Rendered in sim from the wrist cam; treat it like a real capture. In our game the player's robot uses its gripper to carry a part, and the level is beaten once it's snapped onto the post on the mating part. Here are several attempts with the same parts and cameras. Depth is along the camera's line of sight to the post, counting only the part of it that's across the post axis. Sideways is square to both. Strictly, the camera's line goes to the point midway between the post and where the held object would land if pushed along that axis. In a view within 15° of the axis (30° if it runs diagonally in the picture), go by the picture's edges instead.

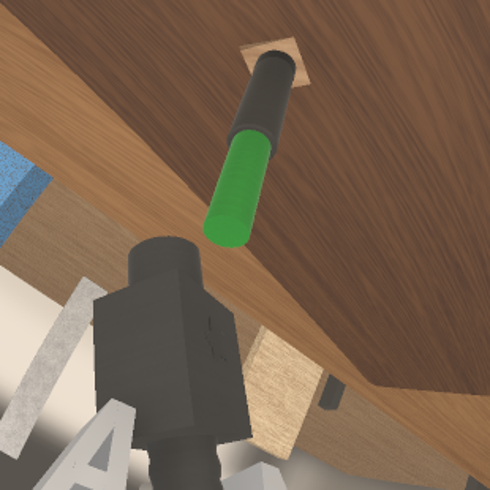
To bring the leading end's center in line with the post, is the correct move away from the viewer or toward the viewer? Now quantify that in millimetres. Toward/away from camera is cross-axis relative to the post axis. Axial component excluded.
away, 0.6 mm
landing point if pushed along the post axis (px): [179, 215]
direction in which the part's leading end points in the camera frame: [-0.16, -0.92, 0.36]
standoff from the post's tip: 12.0 mm

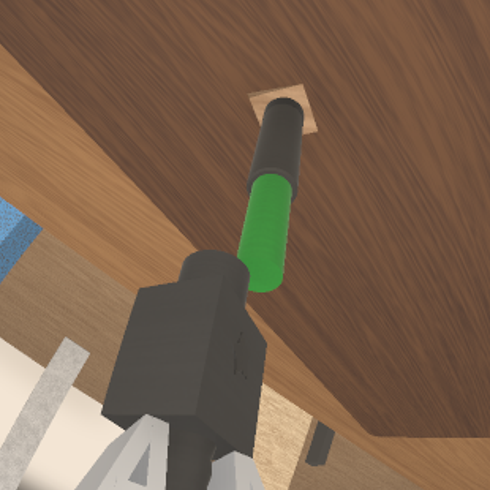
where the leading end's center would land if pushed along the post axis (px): [216, 269]
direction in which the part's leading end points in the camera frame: [0.12, -0.84, 0.53]
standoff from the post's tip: 1.0 mm

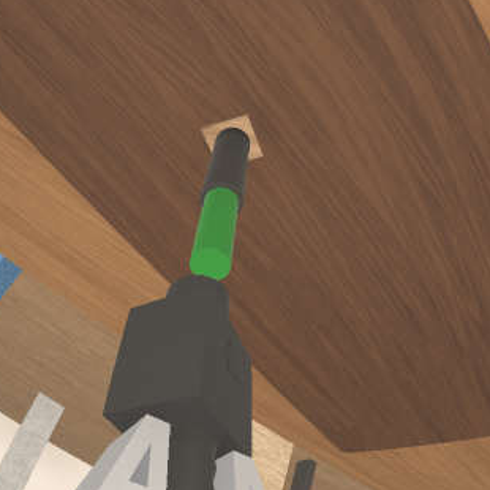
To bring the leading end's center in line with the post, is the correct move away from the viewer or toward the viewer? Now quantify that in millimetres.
away, 0.9 mm
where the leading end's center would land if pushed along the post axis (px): [204, 261]
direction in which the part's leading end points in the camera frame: [-0.01, -0.71, 0.70]
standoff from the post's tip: 14.7 mm

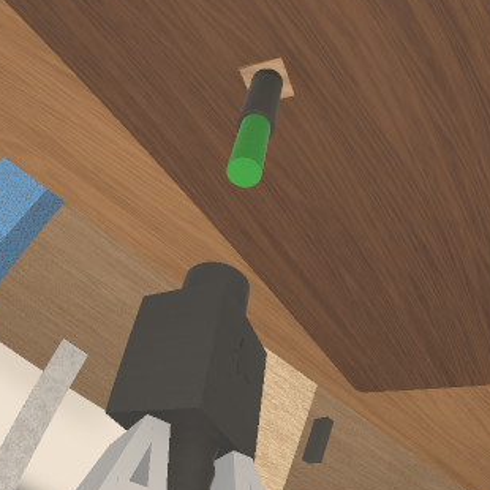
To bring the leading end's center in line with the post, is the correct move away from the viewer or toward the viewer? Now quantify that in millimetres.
0.0 mm
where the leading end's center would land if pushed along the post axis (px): [244, 172]
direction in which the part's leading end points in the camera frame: [0.11, -0.79, 0.61]
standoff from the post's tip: 49.2 mm

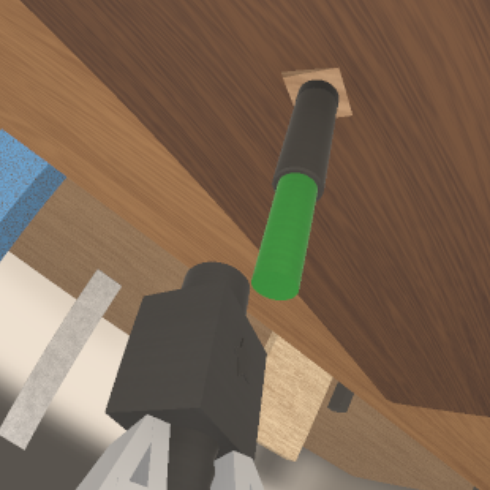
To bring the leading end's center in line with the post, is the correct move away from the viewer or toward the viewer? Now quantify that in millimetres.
toward, 2.8 mm
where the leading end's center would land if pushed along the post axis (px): [219, 278]
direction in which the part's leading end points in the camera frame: [0.11, -0.79, 0.61]
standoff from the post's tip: 2.0 mm

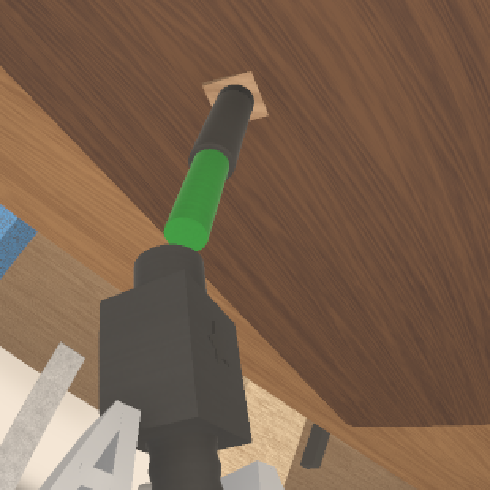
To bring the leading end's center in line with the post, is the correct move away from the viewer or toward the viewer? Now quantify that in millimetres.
away, 1.7 mm
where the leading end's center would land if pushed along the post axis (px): [182, 228]
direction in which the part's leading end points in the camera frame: [-0.15, -0.88, 0.45]
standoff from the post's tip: 13.0 mm

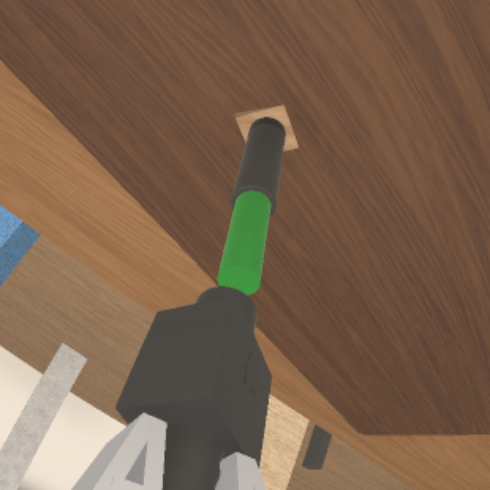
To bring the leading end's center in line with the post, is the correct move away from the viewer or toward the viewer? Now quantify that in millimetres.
toward, 0.3 mm
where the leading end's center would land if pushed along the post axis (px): [232, 281]
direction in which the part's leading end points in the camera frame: [0.13, -0.66, 0.74]
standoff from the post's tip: 10.3 mm

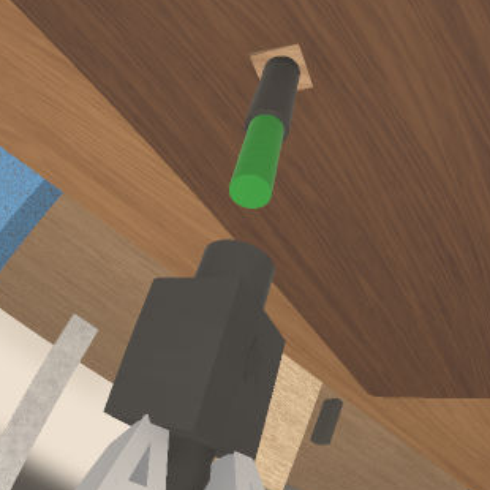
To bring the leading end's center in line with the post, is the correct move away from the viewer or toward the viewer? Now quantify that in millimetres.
away, 2.5 mm
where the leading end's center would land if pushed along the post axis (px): [257, 185]
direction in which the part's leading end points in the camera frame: [0.25, -0.89, 0.39]
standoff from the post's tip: 26.8 mm
